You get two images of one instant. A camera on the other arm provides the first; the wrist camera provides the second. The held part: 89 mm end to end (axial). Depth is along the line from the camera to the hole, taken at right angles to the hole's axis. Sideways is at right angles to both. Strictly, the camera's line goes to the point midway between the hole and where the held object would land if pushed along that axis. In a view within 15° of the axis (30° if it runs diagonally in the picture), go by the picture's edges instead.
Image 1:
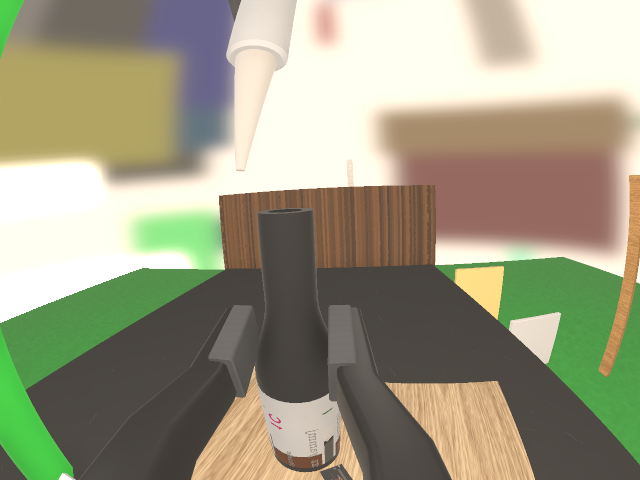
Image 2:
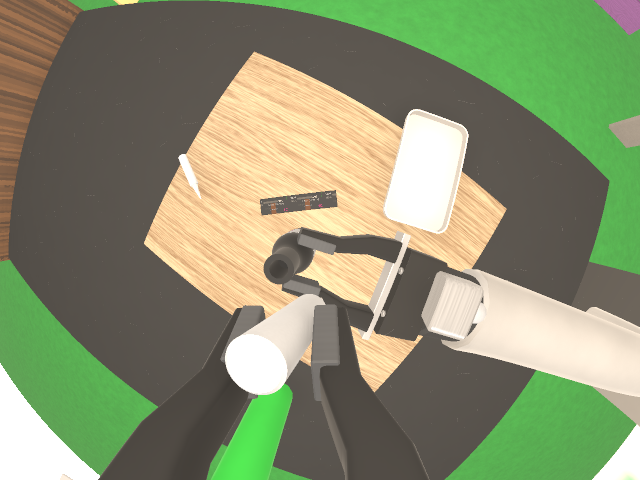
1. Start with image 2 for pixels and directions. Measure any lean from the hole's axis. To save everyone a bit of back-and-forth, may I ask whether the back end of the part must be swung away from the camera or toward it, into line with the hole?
Away
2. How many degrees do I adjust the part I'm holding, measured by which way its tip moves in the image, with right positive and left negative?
-10°
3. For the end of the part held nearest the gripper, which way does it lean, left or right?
left
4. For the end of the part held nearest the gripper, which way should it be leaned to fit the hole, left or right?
right
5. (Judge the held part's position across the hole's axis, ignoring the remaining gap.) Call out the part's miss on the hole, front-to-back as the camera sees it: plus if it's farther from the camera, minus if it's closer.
+2.7 mm
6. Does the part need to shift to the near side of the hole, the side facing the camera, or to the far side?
near
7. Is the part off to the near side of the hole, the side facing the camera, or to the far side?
far
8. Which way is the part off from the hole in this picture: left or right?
right
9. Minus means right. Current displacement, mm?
-27.4 mm
